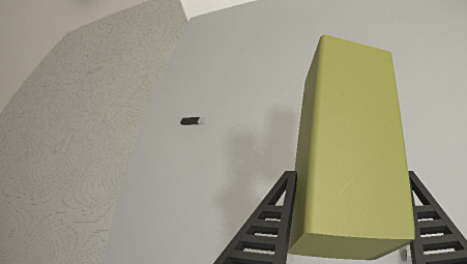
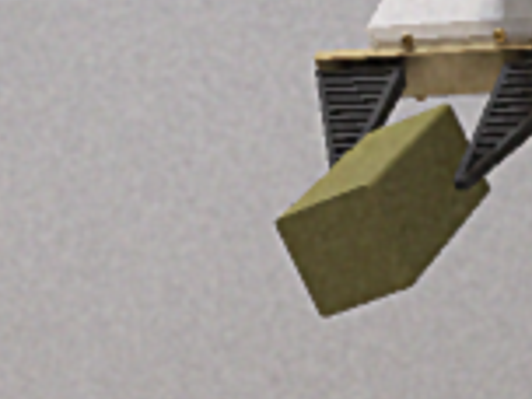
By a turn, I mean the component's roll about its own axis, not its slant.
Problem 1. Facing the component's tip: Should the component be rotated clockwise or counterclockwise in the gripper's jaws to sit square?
clockwise
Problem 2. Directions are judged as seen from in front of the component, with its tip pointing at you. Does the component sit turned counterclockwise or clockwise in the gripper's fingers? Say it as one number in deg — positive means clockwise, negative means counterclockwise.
-19
